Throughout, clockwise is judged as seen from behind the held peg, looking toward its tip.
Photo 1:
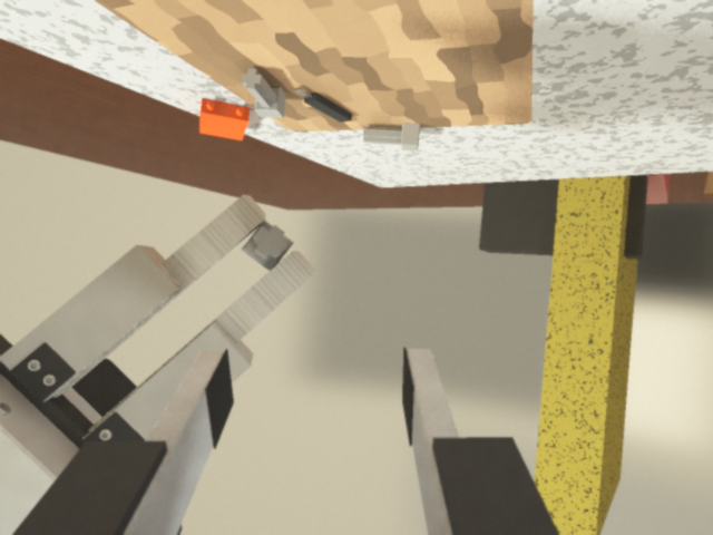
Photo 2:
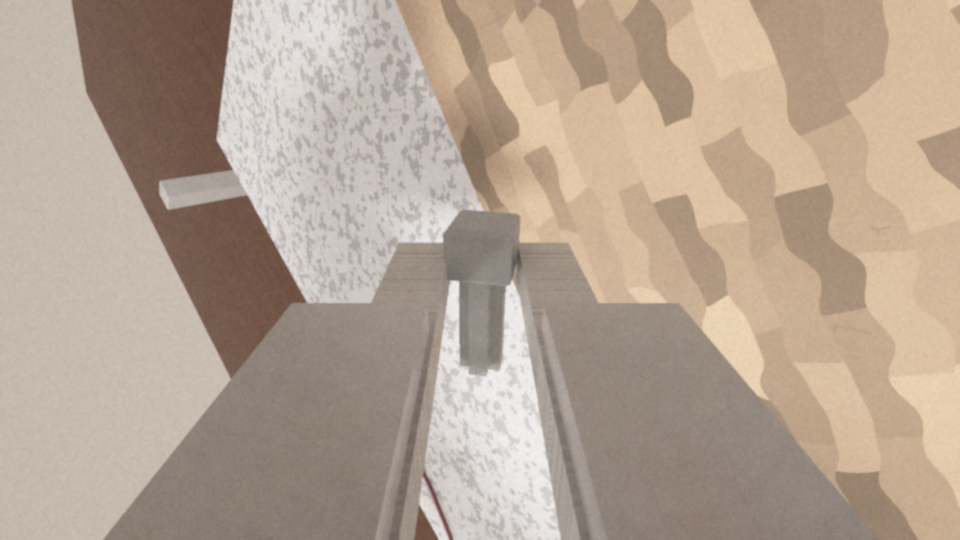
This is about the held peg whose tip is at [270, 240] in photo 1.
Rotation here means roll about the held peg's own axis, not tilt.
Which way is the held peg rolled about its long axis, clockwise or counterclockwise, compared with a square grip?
Clockwise
